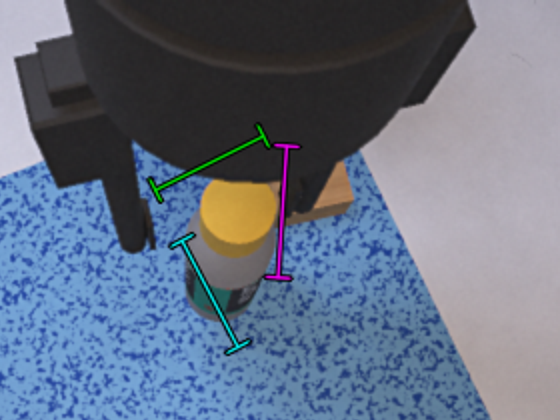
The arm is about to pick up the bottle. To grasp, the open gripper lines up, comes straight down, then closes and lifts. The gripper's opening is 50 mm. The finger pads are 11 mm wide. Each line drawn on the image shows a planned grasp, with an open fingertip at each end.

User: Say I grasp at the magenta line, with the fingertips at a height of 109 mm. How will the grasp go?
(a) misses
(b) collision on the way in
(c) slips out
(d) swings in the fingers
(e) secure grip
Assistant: a
